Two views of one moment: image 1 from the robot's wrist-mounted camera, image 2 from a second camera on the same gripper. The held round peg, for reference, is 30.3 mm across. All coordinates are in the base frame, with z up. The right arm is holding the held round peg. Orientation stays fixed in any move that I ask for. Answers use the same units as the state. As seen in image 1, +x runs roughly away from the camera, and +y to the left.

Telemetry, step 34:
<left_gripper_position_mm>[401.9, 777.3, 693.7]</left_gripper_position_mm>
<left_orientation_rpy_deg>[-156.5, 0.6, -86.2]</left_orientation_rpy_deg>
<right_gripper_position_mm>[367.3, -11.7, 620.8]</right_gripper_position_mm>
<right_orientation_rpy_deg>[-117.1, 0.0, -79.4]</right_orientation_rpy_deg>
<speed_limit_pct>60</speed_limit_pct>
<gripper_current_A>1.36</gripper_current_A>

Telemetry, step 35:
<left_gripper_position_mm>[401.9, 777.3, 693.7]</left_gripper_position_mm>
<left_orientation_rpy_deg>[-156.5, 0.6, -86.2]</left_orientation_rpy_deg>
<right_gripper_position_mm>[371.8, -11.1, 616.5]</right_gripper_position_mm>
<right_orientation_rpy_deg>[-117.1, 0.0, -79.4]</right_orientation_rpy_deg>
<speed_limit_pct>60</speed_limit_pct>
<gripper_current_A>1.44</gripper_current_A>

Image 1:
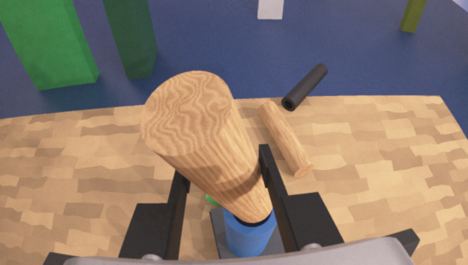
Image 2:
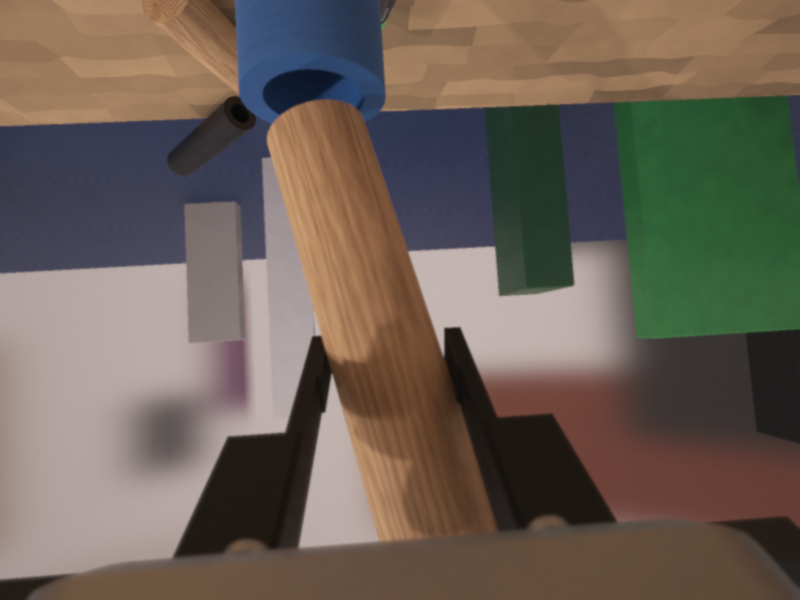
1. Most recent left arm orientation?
[-156.5, 0.6, -86.2]
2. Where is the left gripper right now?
[401.9, 777.3, 693.7]
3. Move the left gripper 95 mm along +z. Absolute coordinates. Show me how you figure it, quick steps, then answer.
Now at [401.9, 777.3, 693.7]
Move by [0.0, 0.0, 95.0]
x: 401.9 + 0.0 = 401.9
y: 777.3 + 0.0 = 777.3
z: 693.7 + 95.0 = 788.7
So: [401.9, 777.3, 788.7]
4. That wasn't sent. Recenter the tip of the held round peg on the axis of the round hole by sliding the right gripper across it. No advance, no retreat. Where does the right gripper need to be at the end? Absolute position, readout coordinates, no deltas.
[371.7, -11.3, 616.5]
